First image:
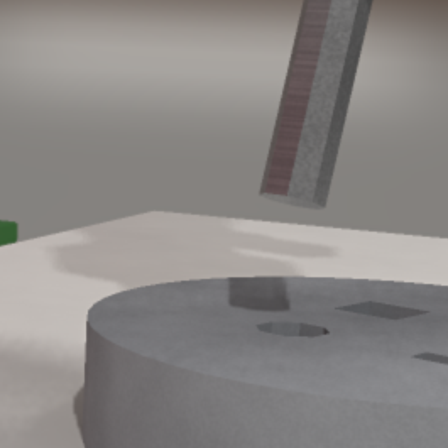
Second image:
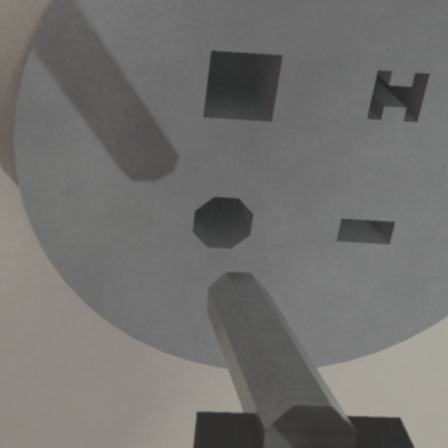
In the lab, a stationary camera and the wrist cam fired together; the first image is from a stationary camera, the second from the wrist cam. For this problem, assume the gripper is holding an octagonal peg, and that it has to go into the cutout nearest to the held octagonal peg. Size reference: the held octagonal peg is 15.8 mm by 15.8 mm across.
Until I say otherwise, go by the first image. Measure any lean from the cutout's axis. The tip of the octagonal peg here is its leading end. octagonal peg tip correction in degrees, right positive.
9

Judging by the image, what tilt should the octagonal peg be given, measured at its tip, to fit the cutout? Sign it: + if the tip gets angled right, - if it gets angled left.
9°

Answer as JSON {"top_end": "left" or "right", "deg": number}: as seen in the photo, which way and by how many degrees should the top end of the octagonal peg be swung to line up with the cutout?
{"top_end": "left", "deg": 9}

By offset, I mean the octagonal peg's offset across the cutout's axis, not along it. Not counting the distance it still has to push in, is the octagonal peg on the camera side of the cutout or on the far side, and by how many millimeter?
On the camera side, 4 mm.

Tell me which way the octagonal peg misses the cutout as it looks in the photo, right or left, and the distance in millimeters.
Left, 3 millimeters

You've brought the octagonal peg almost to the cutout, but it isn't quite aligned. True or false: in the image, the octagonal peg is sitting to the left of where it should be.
True

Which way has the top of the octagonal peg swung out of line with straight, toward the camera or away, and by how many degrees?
Away from the camera, 13°
